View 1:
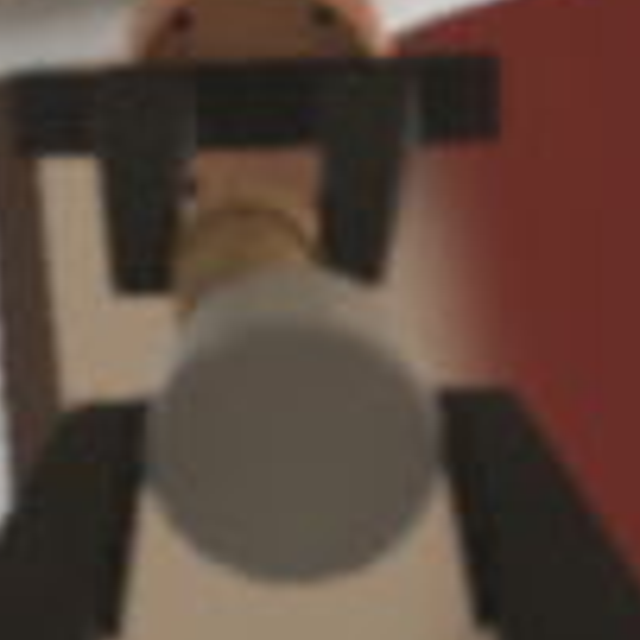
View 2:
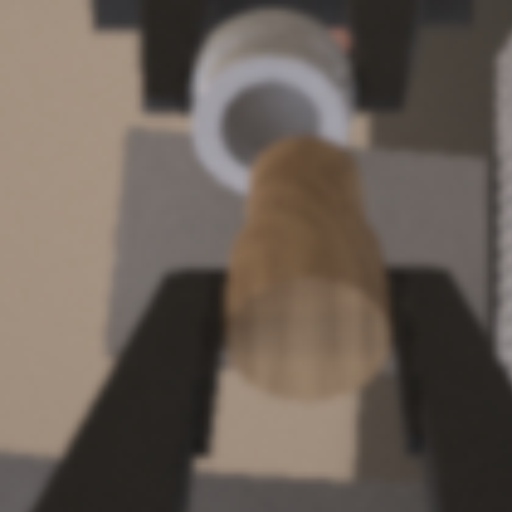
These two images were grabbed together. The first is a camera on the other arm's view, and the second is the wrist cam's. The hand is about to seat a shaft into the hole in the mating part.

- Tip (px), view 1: x=243, y=318
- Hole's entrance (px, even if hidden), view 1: x=291, y=381
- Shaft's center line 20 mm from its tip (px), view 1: x=245, y=285
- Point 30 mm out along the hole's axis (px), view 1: x=288, y=303
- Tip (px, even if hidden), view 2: x=304, y=178
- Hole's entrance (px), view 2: x=271, y=128
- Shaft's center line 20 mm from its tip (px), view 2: x=306, y=243
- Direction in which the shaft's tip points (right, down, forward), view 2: [0.03, -0.44, 0.90]
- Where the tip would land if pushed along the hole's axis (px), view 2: x=304, y=125
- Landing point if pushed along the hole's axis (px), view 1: x=240, y=378

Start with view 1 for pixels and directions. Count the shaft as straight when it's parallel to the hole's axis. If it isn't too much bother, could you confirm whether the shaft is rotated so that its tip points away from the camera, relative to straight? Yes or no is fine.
No

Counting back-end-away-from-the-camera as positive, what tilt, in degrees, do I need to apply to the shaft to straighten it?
-5 degrees

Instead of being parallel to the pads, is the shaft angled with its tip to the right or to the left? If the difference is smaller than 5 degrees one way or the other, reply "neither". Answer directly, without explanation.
neither
